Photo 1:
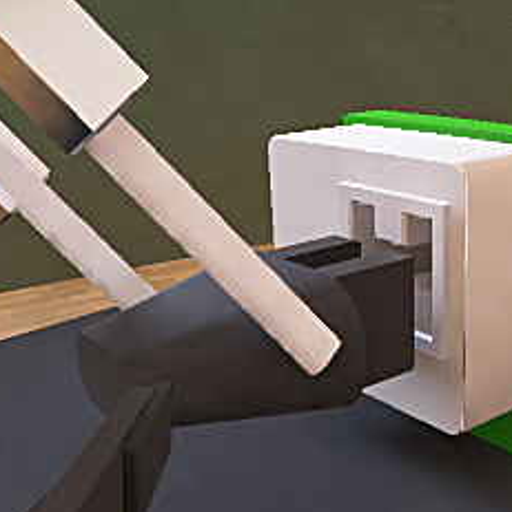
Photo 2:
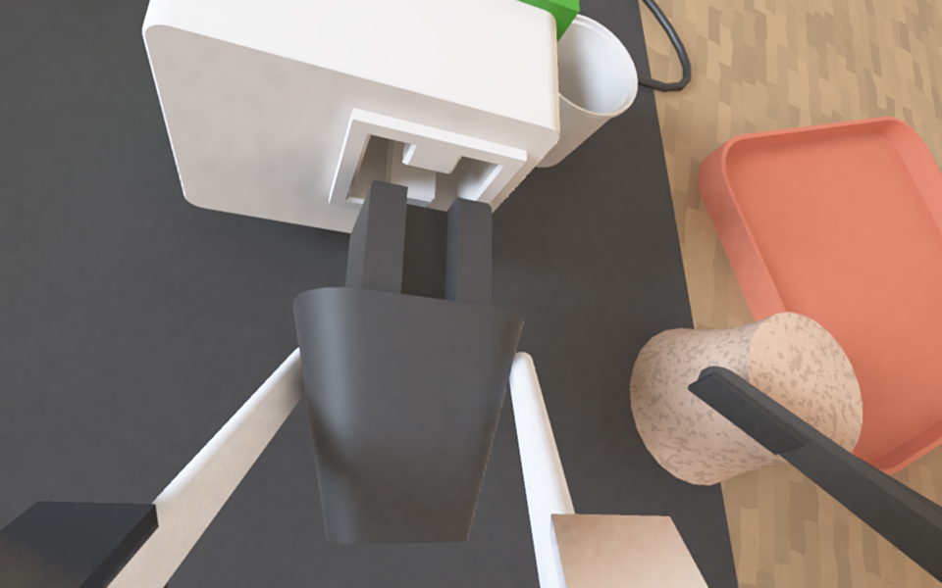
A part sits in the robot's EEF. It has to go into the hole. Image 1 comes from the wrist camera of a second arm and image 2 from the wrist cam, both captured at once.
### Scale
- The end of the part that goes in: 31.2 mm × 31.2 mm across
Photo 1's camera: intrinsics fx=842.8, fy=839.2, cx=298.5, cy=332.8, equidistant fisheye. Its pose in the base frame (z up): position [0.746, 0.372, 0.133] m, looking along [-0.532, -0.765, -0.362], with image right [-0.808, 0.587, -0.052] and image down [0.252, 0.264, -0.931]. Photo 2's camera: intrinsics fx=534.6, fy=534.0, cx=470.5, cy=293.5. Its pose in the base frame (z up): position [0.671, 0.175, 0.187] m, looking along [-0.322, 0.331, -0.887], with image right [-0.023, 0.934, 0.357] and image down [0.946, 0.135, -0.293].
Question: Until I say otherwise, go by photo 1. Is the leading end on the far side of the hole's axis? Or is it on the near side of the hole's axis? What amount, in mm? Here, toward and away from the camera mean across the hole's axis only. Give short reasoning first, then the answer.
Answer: Photo 1: leading end at (377, 299), hole at (388, 268)
Photo 2: leading end at (417, 217), hole at (419, 184)
Let g be the gap along the axis, d the offset away from photo 1's camera, and s the offset downward in photo 1
s ≈ 7.4 mm
In photo 1 it looks 5.2 mm out along the axis: 0.77 g + 0.63 d - 0.01 s = 5.2
In photo 2 it looks 0.0 mm across the axis (right is positive): -0.99 d + 0.16 s = 0.0
Solving: g = 5.9 mm, d = 1.2 mm
=> 1.2 mm to the far side
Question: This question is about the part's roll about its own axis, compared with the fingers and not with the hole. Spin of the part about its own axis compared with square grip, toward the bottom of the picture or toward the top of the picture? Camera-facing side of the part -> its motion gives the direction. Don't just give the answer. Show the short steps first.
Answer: Across its leading end, its midline runs from (376, 246) to (378, 349)
Square in the fingers, that would run from (363, 246) to (390, 351)
So it's rolled about 21° toward the bottom of the picture
=> Down
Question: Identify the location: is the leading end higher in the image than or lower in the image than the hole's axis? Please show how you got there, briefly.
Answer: Leading end at (377, 299), hole at (388, 268)
Gap along the axis ≈ 5.9 mm
Pushed straight in, it lands at (393, 294)
Its miss has a component of 26.7 px toward the bottom of the picture
Scale that way ≈ 3.62 px/mm
Offset = 26.7 / 3.62 = 7.4 mm
=> Lower
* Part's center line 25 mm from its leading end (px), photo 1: (303, 321)
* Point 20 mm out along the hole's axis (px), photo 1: (331, 283)
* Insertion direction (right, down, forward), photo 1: [0.81, -0.25, 0.53]
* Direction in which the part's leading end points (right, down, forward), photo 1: [0.81, -0.25, 0.53]
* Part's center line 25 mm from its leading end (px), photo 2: (412, 303)
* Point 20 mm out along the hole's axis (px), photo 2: (415, 253)
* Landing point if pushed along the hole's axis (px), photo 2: (418, 198)
